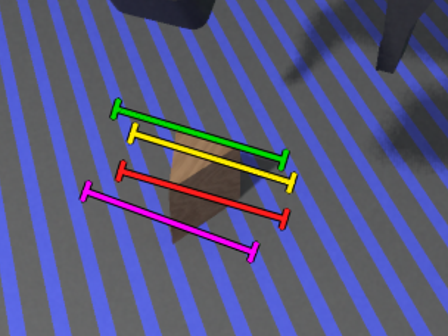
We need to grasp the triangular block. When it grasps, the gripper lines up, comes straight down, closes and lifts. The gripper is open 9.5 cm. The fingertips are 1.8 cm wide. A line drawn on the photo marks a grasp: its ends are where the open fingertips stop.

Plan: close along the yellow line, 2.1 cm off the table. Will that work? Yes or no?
Yes
